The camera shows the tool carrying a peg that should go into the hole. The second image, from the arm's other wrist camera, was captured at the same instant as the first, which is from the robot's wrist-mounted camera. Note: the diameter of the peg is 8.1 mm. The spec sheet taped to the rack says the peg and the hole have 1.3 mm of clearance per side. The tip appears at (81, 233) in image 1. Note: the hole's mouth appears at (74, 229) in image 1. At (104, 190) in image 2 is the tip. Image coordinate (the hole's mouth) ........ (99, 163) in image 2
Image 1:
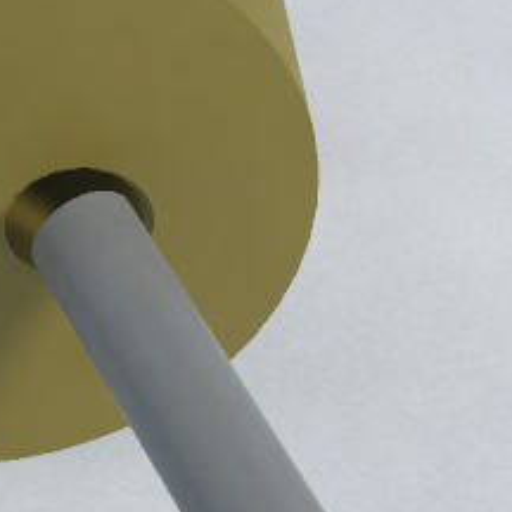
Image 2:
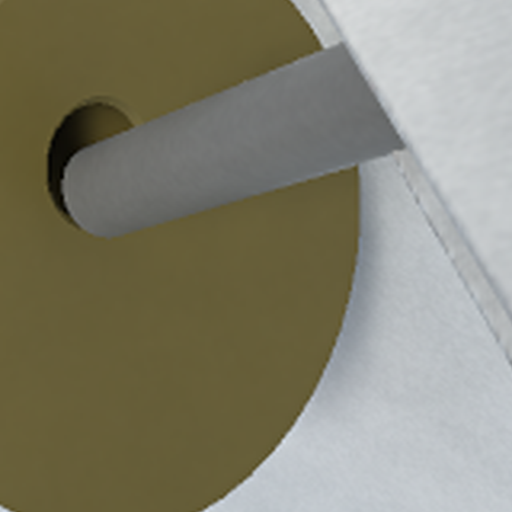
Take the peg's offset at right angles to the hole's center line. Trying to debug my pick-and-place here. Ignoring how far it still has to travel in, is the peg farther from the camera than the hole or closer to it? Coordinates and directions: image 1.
Closer
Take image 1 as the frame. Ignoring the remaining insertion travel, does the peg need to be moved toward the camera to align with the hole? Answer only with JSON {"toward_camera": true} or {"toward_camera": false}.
{"toward_camera": false}
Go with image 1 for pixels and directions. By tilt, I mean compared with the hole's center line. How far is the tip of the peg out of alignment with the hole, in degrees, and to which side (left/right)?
20 degrees, left
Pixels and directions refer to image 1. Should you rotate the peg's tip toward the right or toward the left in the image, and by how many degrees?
Toward the right, 20°
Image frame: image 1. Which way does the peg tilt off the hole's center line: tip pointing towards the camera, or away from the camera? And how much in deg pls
towards, 7°
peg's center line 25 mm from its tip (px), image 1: (236, 486)
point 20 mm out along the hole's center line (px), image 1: (95, 426)
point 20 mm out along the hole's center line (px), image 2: (257, 196)
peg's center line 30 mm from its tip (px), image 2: (300, 121)
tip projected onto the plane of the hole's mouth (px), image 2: (78, 185)
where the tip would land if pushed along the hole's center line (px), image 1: (78, 200)
